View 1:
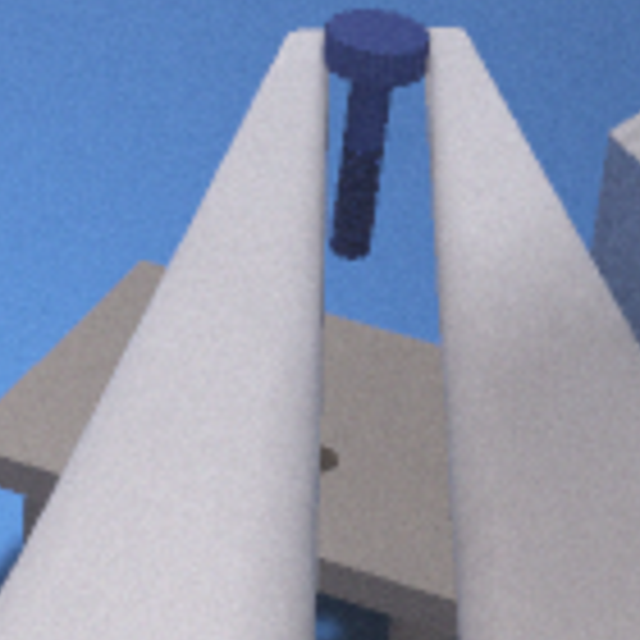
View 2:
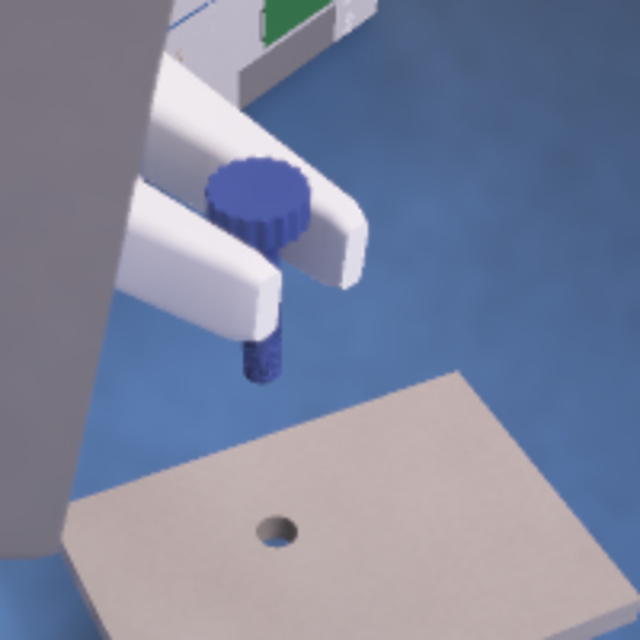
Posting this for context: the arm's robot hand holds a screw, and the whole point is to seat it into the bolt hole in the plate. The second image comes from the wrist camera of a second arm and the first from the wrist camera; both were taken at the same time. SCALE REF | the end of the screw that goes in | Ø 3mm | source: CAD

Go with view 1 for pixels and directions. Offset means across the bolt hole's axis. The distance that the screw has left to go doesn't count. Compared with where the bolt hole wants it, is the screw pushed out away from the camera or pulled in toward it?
Pulled in
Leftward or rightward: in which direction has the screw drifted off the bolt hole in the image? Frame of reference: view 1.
Rightward
